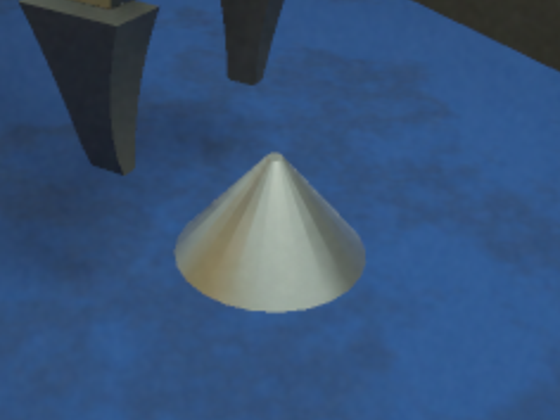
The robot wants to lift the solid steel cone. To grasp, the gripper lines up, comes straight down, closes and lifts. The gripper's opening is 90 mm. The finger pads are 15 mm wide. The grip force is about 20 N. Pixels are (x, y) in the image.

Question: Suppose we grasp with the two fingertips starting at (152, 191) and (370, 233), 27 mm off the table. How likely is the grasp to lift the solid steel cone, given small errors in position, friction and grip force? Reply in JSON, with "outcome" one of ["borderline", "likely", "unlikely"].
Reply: {"outcome": "unlikely"}
